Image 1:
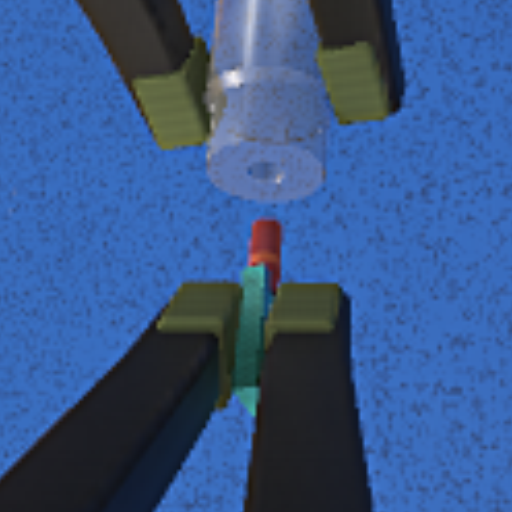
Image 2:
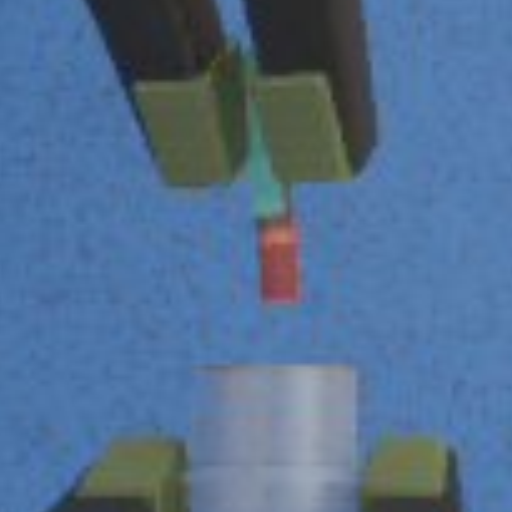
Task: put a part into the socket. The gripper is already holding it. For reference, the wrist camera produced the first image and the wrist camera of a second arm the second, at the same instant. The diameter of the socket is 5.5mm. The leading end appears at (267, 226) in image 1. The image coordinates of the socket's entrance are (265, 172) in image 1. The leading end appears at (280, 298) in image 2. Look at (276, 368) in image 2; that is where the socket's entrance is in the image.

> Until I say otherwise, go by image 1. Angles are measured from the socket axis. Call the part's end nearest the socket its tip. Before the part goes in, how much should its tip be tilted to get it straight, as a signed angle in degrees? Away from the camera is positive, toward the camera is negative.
-9°
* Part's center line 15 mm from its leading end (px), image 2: (270, 177)
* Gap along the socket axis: 8.6 mm
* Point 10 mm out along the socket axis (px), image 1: (260, 227)
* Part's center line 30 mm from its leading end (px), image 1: (255, 398)
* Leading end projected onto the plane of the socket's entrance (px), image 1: (271, 179)
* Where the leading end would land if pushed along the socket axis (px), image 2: (278, 369)
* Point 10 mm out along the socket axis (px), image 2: (278, 285)

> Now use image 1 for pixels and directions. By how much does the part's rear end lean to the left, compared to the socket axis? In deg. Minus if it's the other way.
-1
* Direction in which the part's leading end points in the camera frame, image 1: [-0.06, -0.71, 0.70]

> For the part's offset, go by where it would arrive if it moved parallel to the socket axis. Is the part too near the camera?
No
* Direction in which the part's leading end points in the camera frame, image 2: [0.08, 1.00, -0.03]

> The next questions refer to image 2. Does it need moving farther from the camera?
No.

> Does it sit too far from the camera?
Yes.

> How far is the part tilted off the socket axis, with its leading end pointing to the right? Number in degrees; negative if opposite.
+6

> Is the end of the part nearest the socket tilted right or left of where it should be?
right
